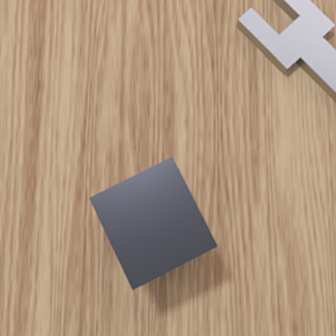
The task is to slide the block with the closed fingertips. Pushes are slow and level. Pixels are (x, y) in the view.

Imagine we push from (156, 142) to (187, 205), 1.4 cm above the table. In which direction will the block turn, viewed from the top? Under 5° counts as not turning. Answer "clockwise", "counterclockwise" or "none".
clockwise
